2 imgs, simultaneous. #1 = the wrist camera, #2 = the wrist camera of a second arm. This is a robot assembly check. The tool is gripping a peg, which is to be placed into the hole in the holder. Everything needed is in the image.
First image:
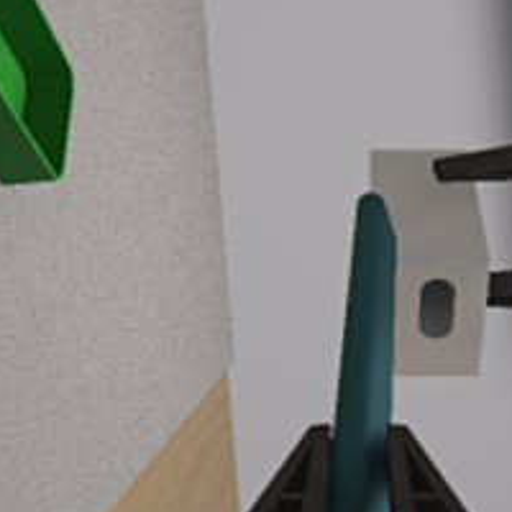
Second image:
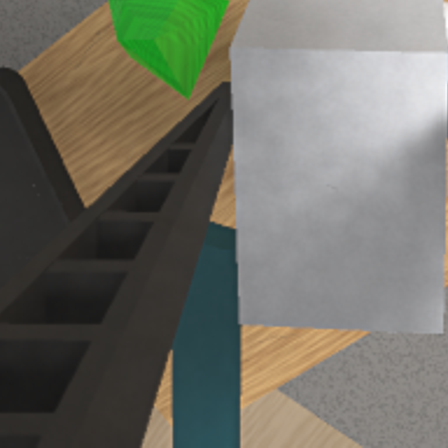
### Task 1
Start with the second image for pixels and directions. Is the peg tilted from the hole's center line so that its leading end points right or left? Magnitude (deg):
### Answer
2.5° right
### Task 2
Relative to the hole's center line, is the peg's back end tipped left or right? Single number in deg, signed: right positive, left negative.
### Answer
-2.5
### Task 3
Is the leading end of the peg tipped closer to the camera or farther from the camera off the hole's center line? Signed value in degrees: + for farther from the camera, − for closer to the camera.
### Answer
-3.0
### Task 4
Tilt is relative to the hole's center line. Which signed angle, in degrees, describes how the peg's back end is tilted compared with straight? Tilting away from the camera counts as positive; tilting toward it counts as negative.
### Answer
+3.0°
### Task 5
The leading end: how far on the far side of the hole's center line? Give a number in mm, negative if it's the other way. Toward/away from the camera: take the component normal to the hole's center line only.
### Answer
16
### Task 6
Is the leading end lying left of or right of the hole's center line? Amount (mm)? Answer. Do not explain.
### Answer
19 mm left
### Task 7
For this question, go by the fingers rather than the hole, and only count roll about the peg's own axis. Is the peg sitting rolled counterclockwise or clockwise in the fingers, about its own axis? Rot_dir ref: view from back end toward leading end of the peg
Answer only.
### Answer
counterclockwise
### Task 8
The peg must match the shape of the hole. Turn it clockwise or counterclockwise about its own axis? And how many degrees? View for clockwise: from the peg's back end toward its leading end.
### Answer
16.8° clockwise
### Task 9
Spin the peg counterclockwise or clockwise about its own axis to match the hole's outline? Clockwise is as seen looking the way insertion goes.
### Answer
clockwise
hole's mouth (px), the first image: (436, 309)
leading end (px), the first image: (377, 223)
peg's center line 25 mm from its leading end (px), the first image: (372, 298)
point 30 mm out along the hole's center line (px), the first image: (447, 416)
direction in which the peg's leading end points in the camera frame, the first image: [0.03, -0.43, 0.90]
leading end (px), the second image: (206, 232)
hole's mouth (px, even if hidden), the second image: (323, 283)
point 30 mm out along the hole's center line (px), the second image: (325, 438)
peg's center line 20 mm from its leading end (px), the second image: (206, 324)
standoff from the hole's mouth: 1 mm
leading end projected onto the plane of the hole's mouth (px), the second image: (206, 226)
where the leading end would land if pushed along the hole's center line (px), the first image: (376, 220)
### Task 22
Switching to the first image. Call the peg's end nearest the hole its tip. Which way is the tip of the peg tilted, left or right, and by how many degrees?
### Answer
Right, 2.3 degrees
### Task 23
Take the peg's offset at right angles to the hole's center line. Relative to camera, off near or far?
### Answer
Near
